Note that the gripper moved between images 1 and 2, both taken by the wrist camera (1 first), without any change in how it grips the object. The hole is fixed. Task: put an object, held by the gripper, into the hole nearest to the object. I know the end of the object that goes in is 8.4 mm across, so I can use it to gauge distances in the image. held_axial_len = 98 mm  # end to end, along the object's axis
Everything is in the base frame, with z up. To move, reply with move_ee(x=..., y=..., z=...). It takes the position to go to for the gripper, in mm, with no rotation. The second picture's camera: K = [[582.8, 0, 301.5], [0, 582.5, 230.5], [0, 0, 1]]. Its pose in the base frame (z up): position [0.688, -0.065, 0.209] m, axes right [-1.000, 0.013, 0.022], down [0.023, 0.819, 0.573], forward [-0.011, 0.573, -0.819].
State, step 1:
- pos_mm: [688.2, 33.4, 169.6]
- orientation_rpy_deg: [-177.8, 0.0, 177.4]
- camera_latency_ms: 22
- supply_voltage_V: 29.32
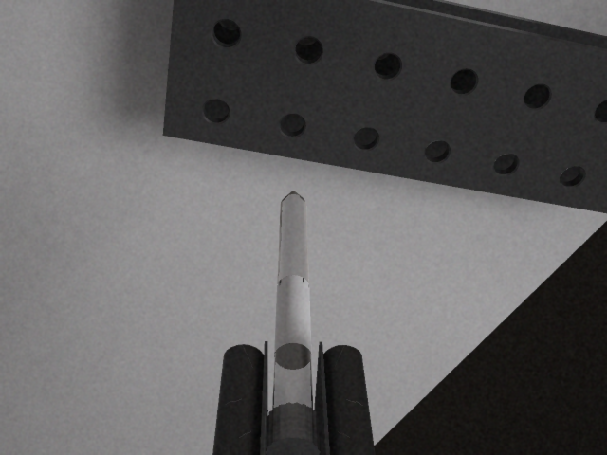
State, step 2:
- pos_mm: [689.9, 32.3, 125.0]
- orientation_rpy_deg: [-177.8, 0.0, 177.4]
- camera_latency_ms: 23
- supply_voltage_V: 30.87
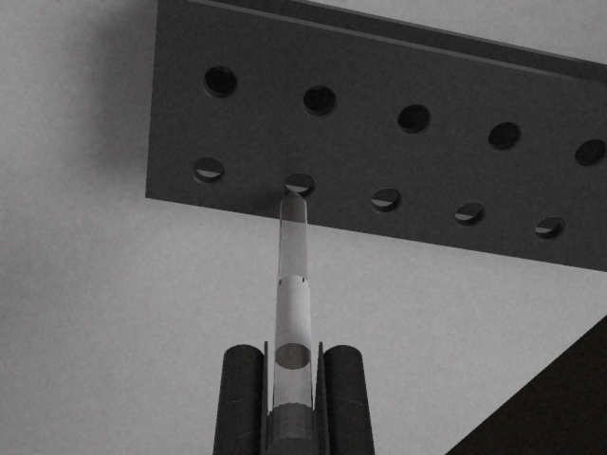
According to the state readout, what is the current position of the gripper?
[689.9, 32.3, 125.0]

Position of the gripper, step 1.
[688.2, 33.4, 169.6]

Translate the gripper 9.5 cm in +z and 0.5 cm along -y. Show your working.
Now at [689.9, 32.3, 125.0]
Move by [0.0, -5.0, 95.0]
x: 689.9 + 0.0 = 689.9
y: 32.3 - 5.0 = 27.3
z: 125.0 + 95.0 = 220.0
Answer: move_ee(x=689.9, y=27.3, z=220.0)
